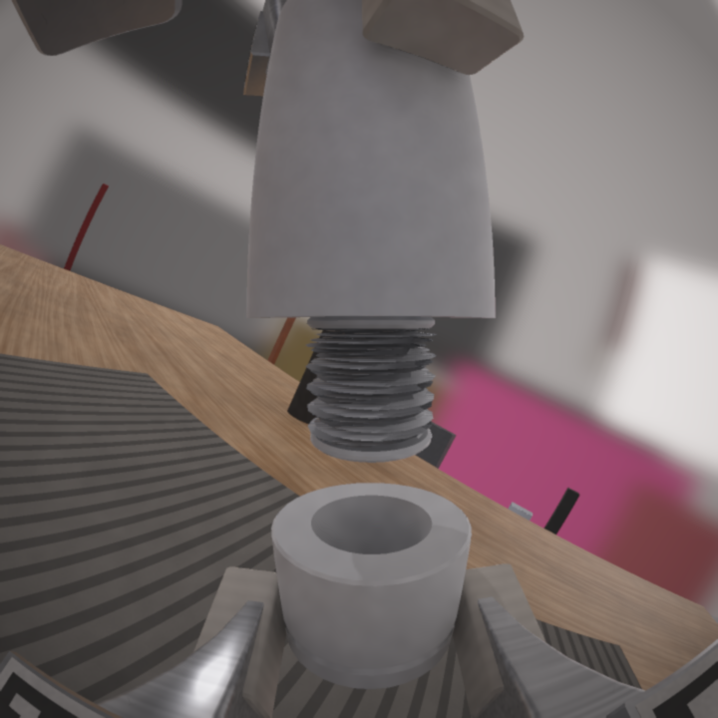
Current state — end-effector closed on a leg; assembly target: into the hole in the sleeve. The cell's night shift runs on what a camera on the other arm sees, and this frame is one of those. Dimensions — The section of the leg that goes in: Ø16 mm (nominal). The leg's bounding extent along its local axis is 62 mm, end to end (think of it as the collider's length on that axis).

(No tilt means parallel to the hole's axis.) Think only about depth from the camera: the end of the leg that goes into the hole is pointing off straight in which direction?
Away from the camera
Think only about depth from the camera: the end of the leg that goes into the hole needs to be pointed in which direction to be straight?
Toward the camera
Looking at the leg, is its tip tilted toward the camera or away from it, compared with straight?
away
